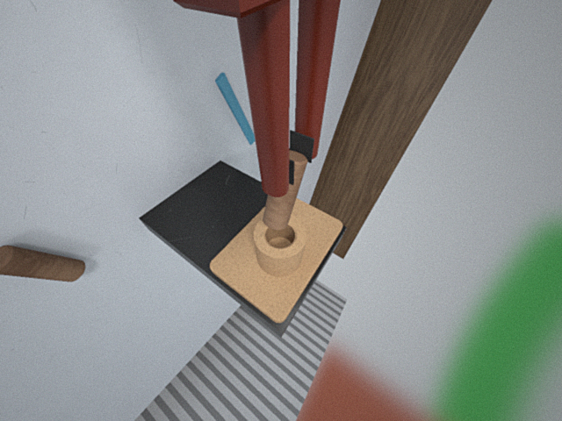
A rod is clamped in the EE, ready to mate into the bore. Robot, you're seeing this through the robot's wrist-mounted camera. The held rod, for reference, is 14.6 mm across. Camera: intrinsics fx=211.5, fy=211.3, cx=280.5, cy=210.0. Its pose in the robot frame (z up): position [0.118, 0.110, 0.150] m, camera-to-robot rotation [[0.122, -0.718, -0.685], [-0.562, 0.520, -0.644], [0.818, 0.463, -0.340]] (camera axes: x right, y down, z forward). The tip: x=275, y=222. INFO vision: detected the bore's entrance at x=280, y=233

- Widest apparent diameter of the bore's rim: 30 px
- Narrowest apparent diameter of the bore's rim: 26 px
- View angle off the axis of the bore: 32°
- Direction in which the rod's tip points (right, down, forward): [-0.22, 0.80, 0.56]
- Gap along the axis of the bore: 8.9 mm
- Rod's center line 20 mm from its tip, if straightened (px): x=275, y=199
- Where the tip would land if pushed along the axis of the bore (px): x=275, y=230
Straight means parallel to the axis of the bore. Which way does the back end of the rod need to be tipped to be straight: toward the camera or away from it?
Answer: The back end needs to be tipped toward the camera.
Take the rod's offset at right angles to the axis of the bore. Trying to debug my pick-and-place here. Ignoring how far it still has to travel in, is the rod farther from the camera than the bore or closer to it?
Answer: Farther
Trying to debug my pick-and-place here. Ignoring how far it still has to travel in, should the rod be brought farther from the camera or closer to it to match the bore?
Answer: Closer
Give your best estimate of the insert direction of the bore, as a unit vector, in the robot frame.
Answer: [-0.99, -0.17, 0.00]
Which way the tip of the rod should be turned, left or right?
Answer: It should be turned to the right.
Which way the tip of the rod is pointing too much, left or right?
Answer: It points too much to the left.
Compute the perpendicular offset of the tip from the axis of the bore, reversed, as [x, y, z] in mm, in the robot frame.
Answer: [0.0, -0.1, 3.7]
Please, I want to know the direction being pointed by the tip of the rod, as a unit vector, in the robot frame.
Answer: [-0.98, 0.17, 0.00]
